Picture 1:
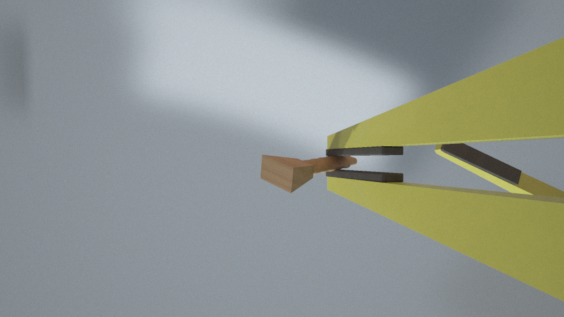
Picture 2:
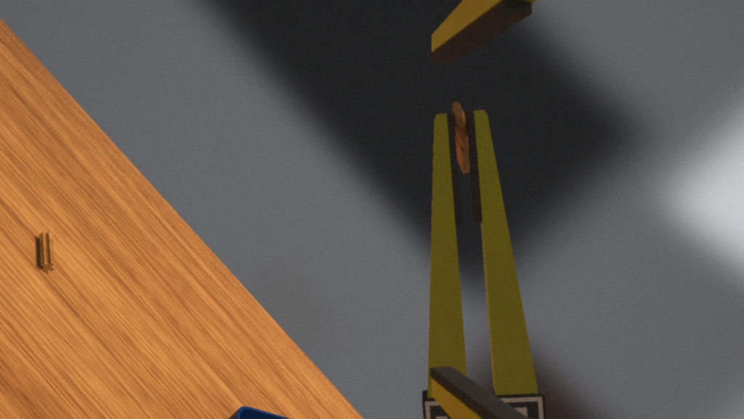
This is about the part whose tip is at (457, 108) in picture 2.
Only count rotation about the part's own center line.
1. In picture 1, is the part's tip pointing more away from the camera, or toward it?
Away
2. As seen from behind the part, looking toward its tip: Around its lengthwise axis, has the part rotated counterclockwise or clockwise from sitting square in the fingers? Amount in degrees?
Clockwise, 15°
